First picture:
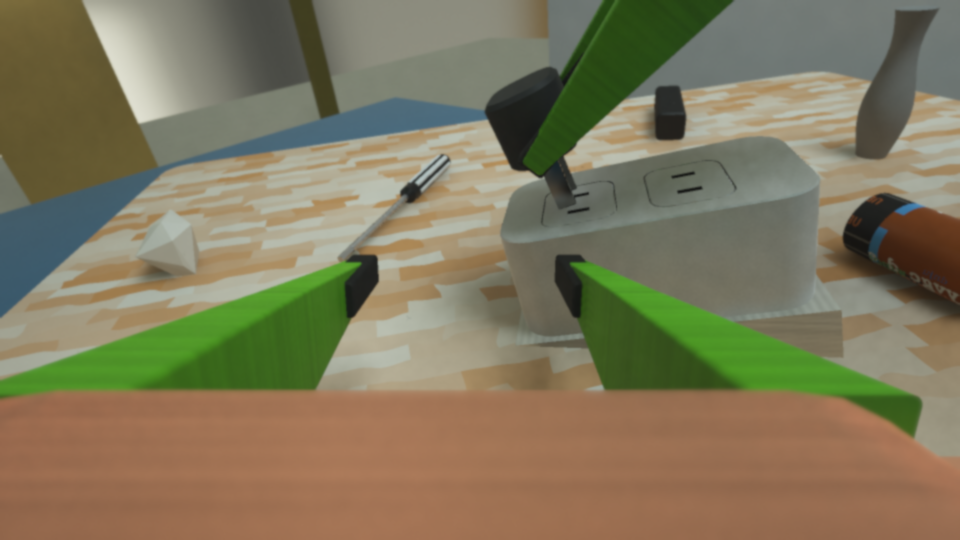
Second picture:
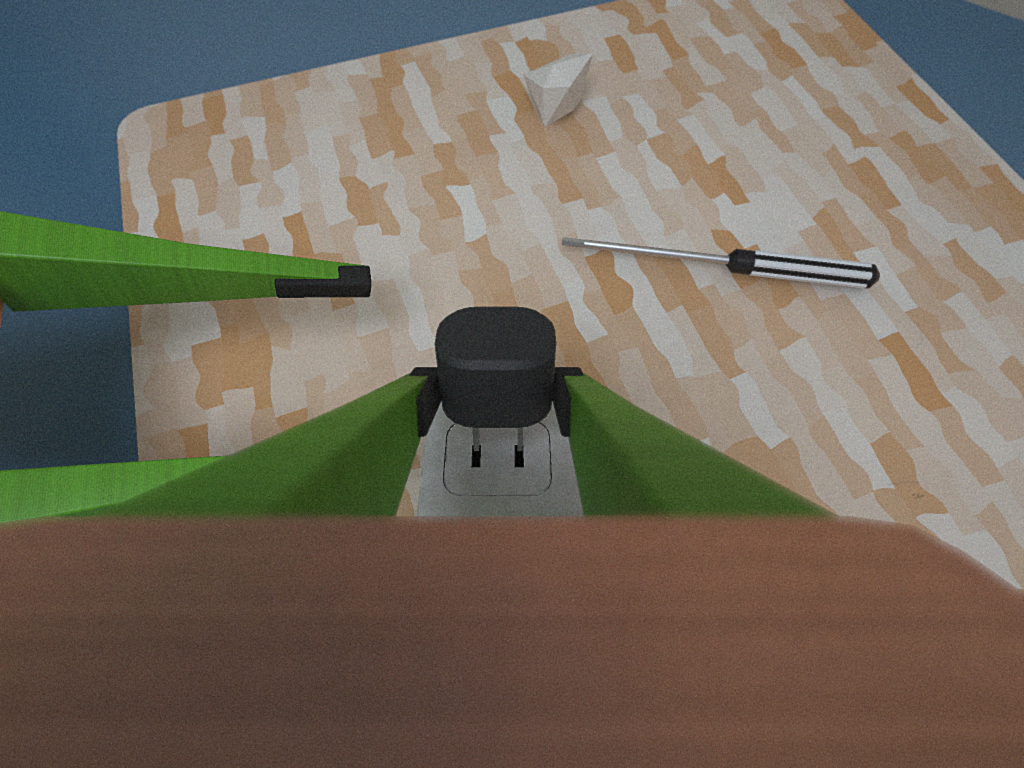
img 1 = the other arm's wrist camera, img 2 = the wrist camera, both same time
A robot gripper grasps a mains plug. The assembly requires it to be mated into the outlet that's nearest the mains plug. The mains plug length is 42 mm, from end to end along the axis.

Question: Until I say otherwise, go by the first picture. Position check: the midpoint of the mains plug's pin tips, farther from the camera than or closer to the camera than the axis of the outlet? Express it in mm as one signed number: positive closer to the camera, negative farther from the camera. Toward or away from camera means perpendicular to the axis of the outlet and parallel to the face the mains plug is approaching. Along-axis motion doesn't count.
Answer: -0.6
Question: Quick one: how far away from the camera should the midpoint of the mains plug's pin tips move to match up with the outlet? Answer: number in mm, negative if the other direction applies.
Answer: -0.6
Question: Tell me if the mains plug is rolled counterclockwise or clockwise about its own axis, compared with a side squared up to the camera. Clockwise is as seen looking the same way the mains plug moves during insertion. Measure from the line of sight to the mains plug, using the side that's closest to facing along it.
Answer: clockwise
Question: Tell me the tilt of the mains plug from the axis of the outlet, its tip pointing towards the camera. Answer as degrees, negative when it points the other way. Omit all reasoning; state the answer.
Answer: 1.2
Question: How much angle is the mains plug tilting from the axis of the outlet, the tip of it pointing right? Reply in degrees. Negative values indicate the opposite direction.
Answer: 10.5
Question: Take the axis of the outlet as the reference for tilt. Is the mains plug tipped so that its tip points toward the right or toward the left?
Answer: Its tip points toward the right.
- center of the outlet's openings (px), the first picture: (578, 202)
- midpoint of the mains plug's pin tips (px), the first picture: (568, 198)
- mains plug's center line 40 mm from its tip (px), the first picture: (521, 91)
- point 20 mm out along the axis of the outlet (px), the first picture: (567, 148)
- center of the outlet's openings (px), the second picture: (497, 456)
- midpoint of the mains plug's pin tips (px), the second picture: (498, 443)
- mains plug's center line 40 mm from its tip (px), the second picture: (495, 337)
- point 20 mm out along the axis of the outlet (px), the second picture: (495, 420)
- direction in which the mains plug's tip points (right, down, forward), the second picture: [0.00, 0.72, 0.69]
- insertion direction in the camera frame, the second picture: [0.00, 0.58, 0.81]
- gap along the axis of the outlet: 2.1 mm
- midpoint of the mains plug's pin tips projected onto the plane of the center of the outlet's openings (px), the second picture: (498, 446)
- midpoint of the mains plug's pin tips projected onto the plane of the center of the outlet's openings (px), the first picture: (569, 204)
